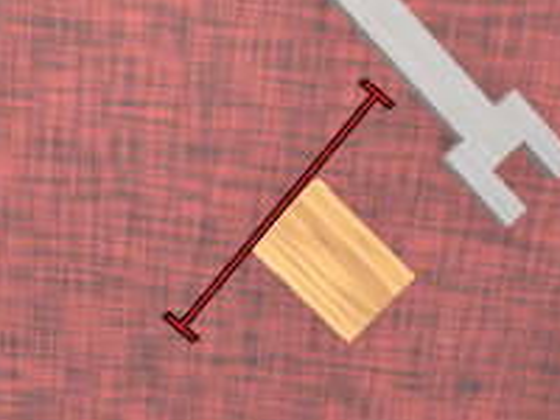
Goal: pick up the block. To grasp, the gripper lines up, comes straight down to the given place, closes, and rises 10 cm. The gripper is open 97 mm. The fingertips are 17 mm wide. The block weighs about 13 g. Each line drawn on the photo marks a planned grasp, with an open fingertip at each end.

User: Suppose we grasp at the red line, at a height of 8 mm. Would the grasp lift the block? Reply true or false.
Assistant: true
